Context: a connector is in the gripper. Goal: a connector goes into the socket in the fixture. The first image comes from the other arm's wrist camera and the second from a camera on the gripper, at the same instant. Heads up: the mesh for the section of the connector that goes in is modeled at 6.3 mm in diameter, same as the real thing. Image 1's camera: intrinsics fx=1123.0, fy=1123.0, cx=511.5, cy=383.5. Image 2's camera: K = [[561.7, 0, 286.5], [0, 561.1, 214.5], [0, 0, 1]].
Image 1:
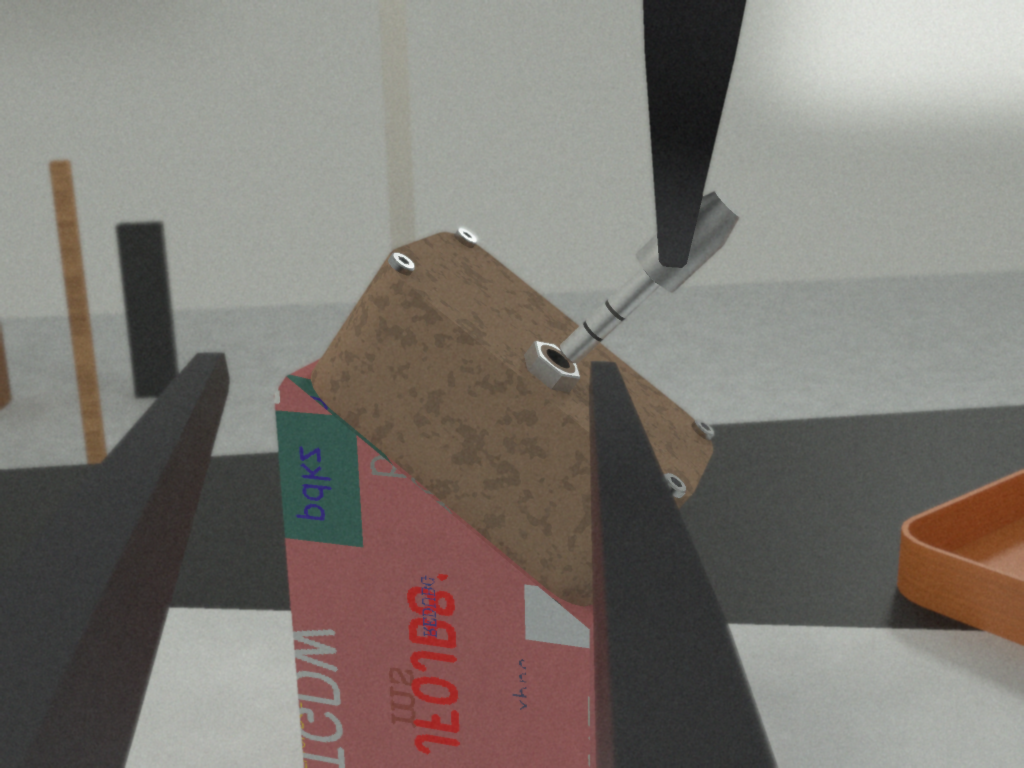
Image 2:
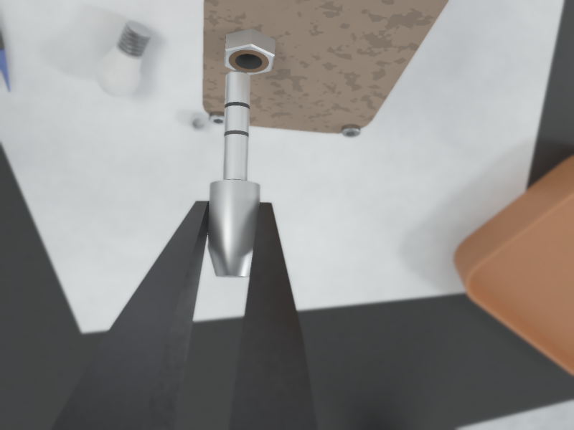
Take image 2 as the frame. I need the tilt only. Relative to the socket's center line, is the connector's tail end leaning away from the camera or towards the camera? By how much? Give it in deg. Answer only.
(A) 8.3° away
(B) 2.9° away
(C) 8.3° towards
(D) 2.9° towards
A
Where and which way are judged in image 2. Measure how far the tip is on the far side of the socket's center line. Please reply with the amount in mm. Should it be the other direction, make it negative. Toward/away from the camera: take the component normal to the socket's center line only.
1
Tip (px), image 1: (566, 356)
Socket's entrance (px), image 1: (558, 358)
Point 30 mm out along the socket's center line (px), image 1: (630, 265)
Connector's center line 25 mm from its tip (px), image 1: (639, 286)
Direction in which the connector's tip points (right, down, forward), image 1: [-0.67, 0.64, 0.37]
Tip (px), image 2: (238, 73)
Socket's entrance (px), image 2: (248, 61)
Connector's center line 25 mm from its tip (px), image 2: (235, 166)
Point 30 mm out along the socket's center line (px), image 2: (242, 167)
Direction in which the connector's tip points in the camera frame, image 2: [0.01, -0.99, 0.17]
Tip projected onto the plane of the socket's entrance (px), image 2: (238, 63)
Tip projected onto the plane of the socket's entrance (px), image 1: (559, 365)
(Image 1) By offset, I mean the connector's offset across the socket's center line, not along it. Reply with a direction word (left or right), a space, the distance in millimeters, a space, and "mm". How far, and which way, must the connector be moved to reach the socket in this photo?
left 1 mm
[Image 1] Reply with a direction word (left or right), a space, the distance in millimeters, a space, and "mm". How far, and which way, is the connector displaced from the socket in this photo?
right 1 mm
